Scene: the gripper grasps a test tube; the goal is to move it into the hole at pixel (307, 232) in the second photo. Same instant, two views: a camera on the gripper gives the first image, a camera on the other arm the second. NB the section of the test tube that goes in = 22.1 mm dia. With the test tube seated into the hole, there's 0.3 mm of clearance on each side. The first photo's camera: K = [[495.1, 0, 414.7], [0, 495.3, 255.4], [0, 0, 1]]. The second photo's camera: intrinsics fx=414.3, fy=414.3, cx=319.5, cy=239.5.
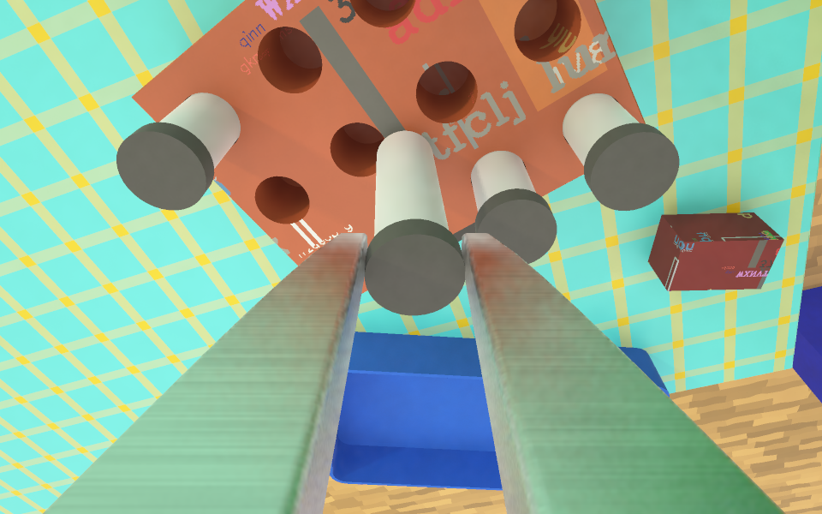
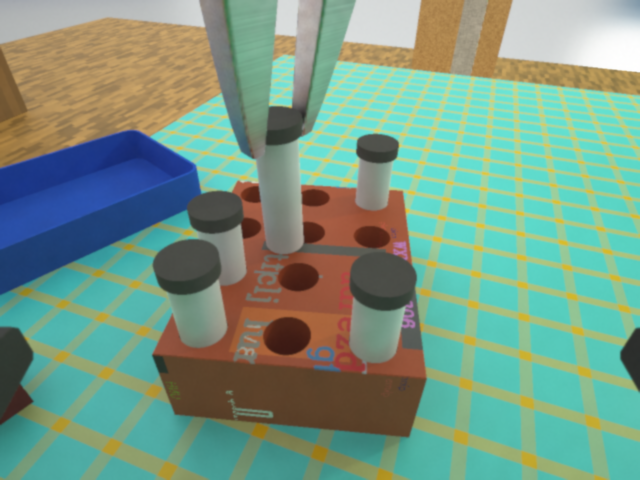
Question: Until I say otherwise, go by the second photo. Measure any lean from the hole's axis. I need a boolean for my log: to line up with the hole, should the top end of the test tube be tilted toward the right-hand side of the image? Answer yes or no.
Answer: yes

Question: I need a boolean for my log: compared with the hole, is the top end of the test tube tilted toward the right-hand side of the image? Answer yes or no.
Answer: no

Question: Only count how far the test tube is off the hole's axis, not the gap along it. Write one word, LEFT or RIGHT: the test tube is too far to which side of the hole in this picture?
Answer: LEFT

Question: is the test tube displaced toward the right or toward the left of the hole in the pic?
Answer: toward the left

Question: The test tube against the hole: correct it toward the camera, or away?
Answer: away

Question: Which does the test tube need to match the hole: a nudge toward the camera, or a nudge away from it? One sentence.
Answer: It needs a nudge away from the camera.

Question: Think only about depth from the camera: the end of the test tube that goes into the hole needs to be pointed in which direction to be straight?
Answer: Toward the camera

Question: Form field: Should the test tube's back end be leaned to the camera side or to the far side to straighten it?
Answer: The back end should be leaned 2.5° to the far side.
